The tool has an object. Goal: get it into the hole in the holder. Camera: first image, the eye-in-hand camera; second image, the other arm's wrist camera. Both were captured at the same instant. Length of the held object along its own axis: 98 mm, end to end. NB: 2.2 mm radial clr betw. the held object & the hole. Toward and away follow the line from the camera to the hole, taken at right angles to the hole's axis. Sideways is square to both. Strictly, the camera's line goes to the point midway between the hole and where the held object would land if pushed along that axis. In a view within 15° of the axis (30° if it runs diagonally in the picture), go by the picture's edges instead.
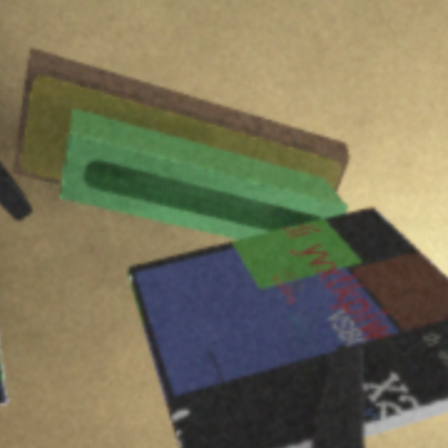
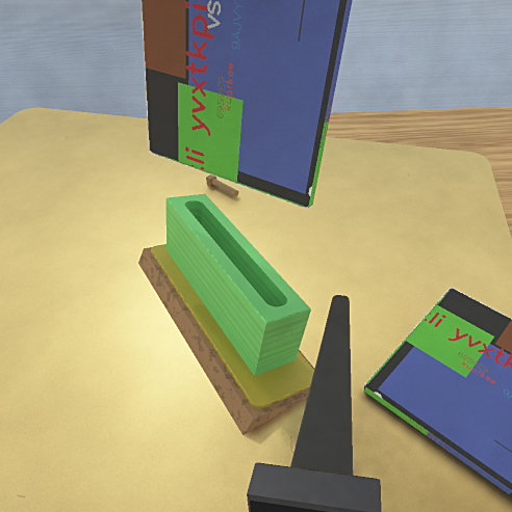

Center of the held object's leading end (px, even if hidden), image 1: (254, 241)
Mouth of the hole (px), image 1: (211, 203)
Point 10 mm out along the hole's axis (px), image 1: (215, 213)
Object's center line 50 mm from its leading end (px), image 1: (304, 318)
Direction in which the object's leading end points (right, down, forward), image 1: [-0.30, -0.58, 0.75]
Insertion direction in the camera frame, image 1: [-0.21, -0.56, 0.80]
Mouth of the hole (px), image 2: (230, 246)
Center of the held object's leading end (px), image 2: (225, 178)
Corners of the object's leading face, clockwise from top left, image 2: (151, 153), (157, 152), (309, 205), (305, 208)
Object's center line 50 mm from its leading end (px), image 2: (232, 49)
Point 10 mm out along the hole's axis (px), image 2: (232, 229)
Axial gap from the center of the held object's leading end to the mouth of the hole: 31 mm
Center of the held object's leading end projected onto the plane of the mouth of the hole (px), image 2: (220, 235)
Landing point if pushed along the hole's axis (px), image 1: (239, 209)
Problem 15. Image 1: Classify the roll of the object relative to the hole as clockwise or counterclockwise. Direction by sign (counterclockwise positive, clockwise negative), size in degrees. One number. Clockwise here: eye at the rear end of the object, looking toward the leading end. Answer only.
26
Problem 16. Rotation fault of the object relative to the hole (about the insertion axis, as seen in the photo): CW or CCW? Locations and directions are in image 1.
CCW
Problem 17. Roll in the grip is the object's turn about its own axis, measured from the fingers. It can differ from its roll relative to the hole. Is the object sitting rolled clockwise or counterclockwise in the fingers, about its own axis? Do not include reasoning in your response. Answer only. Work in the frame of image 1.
Counterclockwise
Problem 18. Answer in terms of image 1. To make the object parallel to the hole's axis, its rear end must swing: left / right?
Left
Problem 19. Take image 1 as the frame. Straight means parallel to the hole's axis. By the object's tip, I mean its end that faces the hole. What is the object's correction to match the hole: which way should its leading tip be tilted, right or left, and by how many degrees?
Right, 4 degrees
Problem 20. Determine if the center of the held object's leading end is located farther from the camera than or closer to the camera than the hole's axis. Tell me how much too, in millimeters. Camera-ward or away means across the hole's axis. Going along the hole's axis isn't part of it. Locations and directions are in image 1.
Farther, 7 mm
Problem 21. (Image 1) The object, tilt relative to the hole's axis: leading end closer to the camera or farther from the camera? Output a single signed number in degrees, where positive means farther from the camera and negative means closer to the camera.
-5
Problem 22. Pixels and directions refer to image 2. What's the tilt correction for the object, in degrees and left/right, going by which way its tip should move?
2° left
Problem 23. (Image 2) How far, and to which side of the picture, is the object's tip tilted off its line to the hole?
2° to the right
